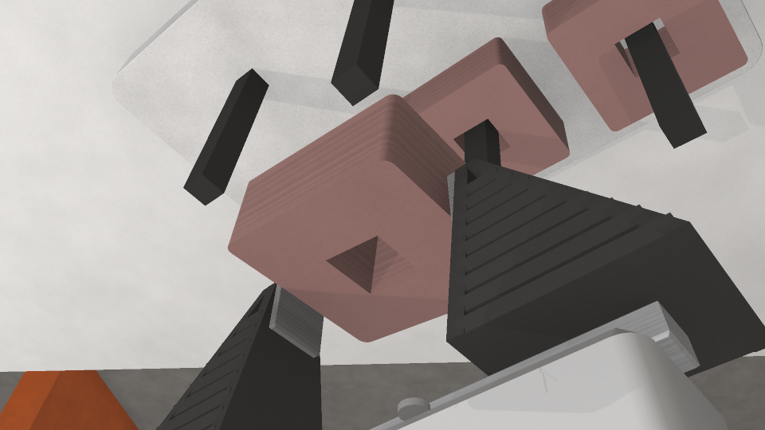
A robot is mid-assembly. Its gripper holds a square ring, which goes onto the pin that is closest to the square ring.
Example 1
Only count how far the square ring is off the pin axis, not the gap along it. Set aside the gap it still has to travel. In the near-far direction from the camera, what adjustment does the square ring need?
Move it nearer the camera.

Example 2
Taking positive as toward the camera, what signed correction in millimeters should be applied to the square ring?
+9 mm

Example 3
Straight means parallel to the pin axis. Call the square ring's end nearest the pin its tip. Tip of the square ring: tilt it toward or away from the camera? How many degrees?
Away, 7°

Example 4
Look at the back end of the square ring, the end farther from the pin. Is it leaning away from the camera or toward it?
Away

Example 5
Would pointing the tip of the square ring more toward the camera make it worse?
Yes

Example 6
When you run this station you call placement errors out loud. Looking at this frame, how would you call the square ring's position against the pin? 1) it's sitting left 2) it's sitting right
2

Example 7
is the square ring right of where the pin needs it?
yes

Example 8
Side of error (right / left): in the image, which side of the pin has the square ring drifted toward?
Right
